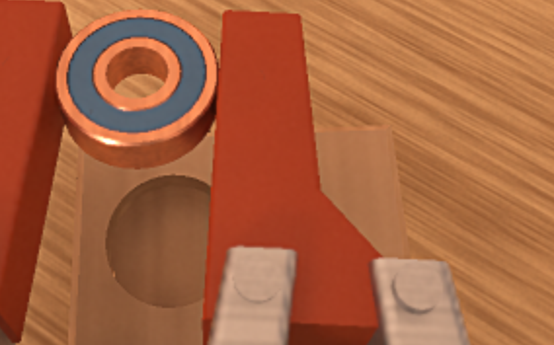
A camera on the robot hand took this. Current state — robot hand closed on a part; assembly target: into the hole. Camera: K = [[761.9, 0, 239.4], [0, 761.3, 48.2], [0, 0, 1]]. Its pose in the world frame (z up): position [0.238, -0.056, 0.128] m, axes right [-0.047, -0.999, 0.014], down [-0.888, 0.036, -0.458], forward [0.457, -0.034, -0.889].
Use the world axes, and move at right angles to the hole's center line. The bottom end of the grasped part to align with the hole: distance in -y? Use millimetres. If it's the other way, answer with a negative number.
+1.9

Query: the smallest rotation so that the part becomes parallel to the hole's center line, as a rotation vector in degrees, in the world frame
[-2, -8, 0]

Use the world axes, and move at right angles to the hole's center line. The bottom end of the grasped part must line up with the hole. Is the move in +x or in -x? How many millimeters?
-x, 10.6 mm

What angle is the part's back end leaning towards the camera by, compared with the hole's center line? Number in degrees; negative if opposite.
-8

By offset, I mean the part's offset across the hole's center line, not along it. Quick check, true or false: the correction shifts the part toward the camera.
True

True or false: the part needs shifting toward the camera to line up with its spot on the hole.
True

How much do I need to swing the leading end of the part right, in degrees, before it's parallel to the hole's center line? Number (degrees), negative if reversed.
+3

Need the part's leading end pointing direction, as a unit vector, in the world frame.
[-0.14, 0.03, -0.99]

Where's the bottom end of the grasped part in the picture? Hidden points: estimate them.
[140, 98]

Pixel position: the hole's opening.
[172, 238]

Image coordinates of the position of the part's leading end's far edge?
[124, 38]

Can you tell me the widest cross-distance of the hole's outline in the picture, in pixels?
135 px

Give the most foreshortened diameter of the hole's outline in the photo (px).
130 px

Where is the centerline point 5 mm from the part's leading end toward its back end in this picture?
[137, 76]

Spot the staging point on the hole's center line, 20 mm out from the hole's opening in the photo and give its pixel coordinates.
[162, 202]

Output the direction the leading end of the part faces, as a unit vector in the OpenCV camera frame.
[-0.03, 0.58, 0.81]

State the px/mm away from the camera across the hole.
6.4

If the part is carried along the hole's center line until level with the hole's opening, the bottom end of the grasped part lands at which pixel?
[159, 172]

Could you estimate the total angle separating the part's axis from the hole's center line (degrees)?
8°
